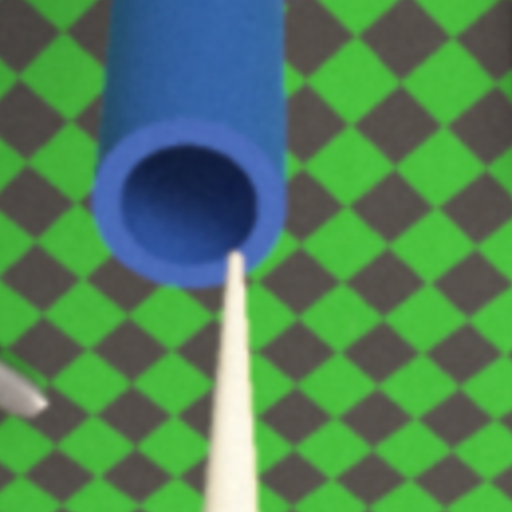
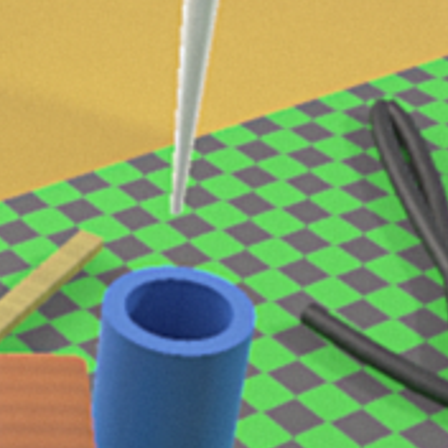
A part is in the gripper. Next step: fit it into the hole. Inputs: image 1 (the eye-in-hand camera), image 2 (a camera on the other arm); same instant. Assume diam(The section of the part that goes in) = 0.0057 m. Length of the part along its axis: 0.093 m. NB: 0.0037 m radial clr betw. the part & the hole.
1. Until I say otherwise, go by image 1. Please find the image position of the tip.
(235, 258)

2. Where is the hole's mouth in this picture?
(189, 206)

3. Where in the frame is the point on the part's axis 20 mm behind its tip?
(232, 403)

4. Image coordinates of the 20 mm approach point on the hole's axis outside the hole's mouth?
(183, 342)

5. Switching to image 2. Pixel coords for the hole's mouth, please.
(178, 308)

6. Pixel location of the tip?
(176, 212)

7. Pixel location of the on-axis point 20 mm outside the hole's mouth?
(199, 163)

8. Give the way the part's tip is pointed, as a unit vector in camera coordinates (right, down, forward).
[-0.01, 0.81, 0.59]

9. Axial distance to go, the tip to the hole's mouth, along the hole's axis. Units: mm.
10.6 mm

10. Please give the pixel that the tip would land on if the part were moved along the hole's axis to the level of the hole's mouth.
(166, 286)

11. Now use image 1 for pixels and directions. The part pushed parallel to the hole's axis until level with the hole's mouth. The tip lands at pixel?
(236, 189)

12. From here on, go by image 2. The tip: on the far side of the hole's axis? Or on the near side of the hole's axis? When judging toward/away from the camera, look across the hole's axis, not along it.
far side

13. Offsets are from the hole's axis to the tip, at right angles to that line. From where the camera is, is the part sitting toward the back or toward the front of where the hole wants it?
back

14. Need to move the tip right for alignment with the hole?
yes

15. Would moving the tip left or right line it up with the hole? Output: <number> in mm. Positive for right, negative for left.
1.9

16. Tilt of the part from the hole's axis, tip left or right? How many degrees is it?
1° right

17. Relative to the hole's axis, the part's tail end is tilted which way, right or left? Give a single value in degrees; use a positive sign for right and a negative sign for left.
-1
